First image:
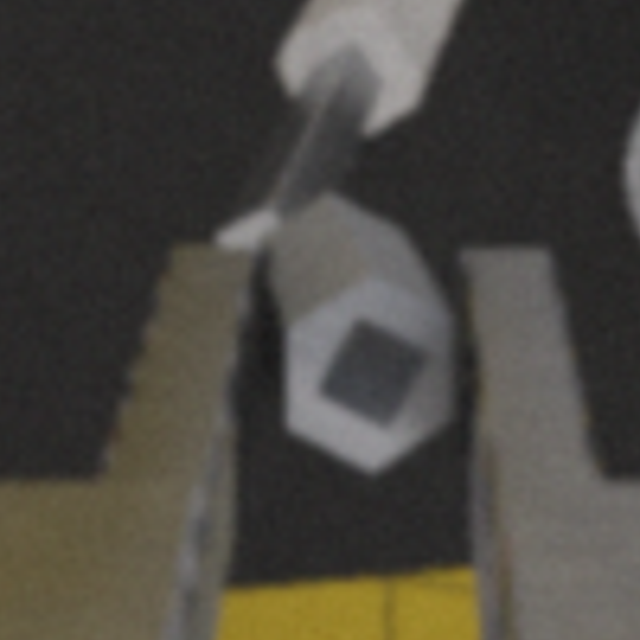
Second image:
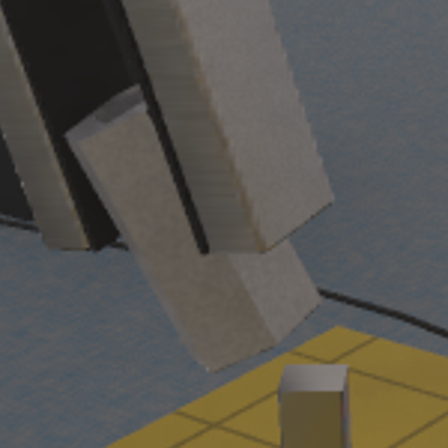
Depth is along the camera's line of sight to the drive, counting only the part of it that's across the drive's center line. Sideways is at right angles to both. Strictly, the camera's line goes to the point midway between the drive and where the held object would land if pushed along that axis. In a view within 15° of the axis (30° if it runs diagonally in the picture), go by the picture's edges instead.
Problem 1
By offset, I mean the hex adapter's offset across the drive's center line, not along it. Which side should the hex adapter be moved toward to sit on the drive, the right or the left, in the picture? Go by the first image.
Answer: left
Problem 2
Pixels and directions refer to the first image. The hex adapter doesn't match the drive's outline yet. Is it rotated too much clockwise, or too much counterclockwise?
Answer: It's rotated too much counterclockwise.
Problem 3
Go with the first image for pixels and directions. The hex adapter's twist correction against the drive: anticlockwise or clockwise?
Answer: The twist correction is clockwise.
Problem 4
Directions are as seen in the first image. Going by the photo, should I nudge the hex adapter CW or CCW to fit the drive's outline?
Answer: Nudge it 26.1° CW.
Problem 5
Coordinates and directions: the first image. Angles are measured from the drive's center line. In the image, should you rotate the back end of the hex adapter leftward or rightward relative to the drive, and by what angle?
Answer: Leftward, 12.6°
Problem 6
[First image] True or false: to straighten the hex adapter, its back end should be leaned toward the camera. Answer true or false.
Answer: false
